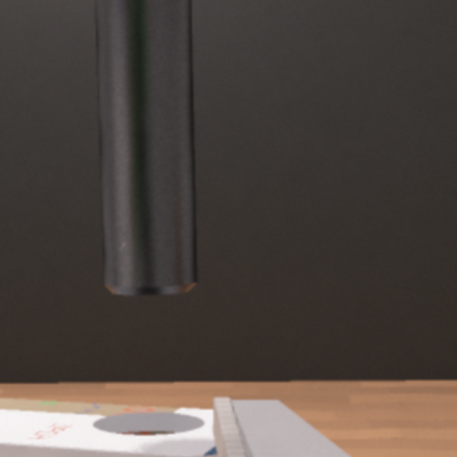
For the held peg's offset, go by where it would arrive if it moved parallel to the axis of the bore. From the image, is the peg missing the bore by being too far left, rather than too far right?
No
